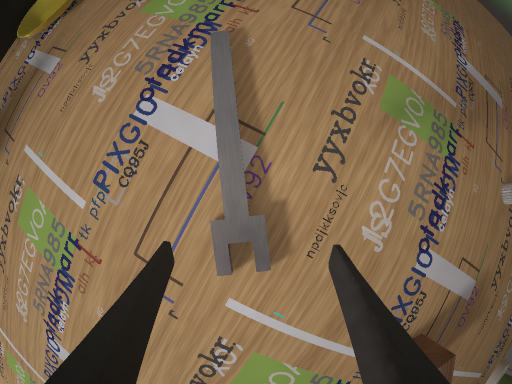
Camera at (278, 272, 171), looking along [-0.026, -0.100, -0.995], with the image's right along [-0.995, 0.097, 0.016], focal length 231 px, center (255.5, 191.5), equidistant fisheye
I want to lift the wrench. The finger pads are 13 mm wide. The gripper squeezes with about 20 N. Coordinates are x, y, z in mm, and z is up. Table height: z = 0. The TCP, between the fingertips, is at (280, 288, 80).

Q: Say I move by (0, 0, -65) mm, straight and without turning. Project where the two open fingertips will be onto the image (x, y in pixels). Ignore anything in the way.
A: (204, 237) and (299, 239)

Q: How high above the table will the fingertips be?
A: 15 mm

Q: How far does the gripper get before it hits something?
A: All the way

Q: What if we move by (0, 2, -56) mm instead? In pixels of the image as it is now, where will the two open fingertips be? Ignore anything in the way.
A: (201, 241) and (302, 243)

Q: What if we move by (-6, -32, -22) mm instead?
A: (193, 180) and (321, 183)

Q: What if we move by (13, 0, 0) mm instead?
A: (145, 252) and (300, 259)

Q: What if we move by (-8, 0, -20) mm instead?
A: (201, 245) and (332, 246)
